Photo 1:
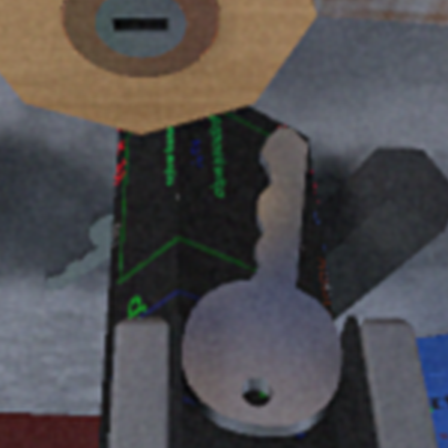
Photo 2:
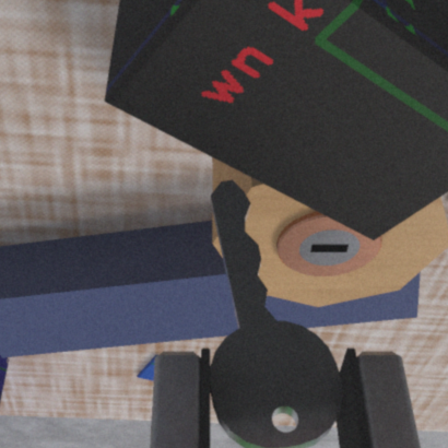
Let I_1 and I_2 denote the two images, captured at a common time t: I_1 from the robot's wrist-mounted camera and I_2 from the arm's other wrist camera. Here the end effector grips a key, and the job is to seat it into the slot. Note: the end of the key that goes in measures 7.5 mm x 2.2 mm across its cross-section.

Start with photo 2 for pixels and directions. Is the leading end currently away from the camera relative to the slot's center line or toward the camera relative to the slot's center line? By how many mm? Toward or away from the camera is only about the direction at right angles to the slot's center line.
Toward, 26 mm

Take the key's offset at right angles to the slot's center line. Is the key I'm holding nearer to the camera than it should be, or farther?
It's nearer than it should be.

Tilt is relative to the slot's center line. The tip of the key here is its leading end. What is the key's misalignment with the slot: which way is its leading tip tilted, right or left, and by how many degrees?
Left, 9 degrees

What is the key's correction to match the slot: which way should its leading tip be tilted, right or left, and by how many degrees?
Right, 9 degrees

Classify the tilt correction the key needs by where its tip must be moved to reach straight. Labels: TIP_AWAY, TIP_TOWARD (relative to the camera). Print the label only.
TIP_AWAY

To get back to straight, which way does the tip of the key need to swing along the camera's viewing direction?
Away from the camera
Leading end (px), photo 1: [285, 132]
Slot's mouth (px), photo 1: [140, 24]
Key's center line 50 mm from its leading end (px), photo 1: [254, 414]
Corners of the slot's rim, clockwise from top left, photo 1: [112, 16], [168, 16], [168, 31], [113, 31]
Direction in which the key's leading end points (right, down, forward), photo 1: [0.17, -0.69, 0.70]
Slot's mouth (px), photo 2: [329, 248]
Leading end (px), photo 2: [226, 184]
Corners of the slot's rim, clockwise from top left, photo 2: [311, 244], [348, 244], [346, 252], [310, 252]
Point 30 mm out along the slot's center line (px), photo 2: [347, 372]
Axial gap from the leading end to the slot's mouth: 1 mm
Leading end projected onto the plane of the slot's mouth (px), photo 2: [226, 179]
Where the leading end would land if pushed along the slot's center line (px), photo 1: [284, 126]

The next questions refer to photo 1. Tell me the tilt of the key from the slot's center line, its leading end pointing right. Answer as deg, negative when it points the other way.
10

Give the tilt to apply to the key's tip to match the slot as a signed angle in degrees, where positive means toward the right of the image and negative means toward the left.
-10°

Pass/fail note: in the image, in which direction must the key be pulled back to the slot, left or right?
Left

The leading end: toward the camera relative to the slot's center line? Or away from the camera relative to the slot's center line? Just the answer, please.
Away
